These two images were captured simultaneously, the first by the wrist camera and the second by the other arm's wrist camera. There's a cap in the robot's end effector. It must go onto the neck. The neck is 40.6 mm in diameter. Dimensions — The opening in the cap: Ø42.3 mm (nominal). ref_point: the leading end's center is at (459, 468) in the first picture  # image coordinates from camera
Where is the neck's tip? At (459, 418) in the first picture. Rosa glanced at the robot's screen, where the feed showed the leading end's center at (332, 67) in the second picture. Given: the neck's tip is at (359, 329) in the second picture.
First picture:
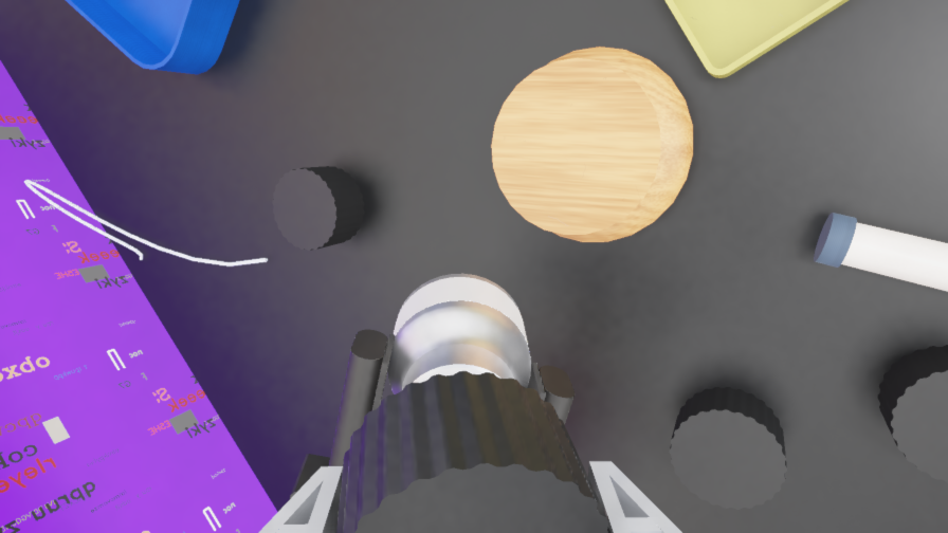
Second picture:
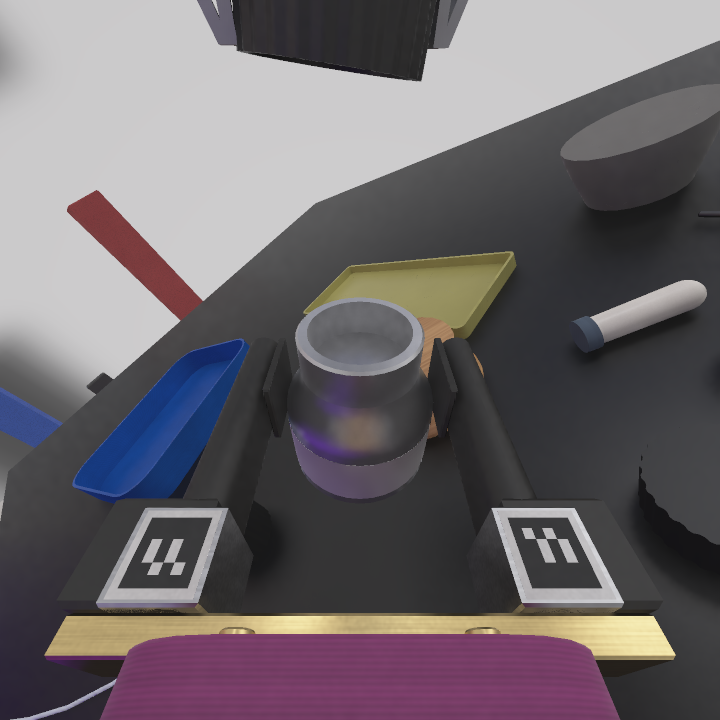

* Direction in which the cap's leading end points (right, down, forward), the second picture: [-0.12, 0.76, 0.64]
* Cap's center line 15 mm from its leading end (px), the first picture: (468, 526)
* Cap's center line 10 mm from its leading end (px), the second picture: (335, 11)
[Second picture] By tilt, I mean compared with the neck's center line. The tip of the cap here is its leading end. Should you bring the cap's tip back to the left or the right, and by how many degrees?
The right, 7.0°
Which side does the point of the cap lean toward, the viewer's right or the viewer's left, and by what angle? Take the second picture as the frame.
The viewer's left, 7.0°
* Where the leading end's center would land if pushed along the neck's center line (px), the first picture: (459, 330)
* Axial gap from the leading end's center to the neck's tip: 62 mm
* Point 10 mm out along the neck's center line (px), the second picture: (359, 301)
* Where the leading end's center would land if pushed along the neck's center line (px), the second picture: (341, 280)
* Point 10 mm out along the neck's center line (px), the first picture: (459, 438)
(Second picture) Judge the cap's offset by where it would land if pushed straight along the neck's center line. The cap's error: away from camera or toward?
Away from the camera.
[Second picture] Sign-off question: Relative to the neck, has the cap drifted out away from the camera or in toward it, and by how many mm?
Out away from the camera, 32 mm
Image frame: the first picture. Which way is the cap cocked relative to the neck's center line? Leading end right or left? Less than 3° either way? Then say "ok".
Left
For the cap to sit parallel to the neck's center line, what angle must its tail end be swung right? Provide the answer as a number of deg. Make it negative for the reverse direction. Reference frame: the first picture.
-7.0
